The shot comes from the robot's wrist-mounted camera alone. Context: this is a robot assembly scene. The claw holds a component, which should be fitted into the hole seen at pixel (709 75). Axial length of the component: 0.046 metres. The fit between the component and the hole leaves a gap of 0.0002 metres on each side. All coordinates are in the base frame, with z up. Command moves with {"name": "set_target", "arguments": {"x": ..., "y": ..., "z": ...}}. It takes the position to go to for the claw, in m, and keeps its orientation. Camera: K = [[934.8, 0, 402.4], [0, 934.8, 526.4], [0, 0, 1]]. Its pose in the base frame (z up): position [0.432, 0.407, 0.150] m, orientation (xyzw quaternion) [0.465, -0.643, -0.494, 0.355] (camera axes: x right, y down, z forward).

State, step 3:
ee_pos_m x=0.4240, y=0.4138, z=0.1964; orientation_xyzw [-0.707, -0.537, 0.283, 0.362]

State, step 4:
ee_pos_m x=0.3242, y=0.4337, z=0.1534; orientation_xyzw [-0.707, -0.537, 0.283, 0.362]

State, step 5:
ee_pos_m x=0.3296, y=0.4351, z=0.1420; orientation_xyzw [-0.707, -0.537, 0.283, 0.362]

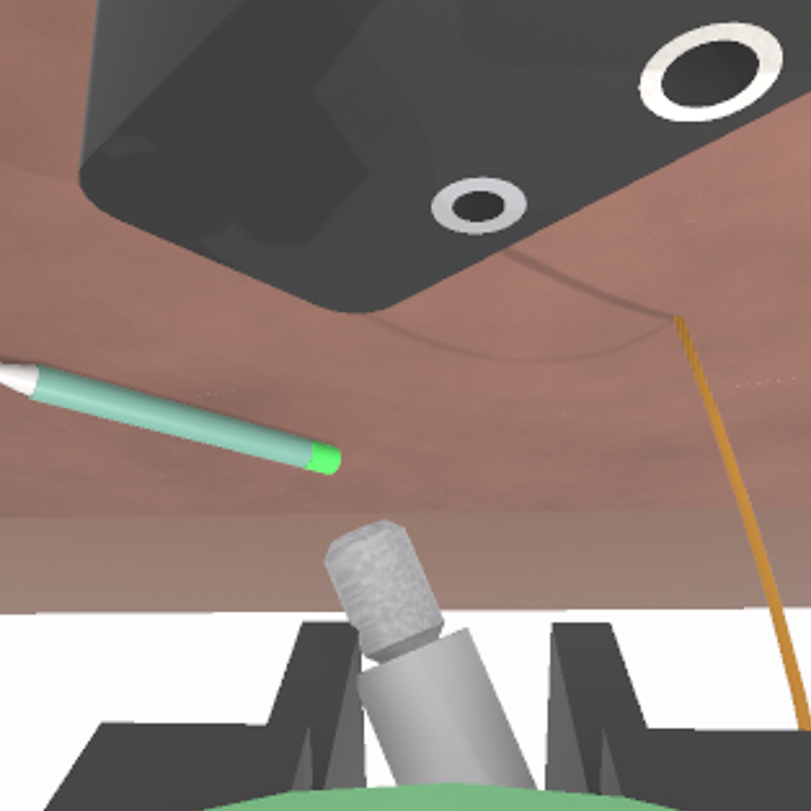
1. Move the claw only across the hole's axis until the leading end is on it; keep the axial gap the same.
{"name": "set_target", "arguments": {"x": 0.3331, "y": 0.3950, "z": 0.1420}}
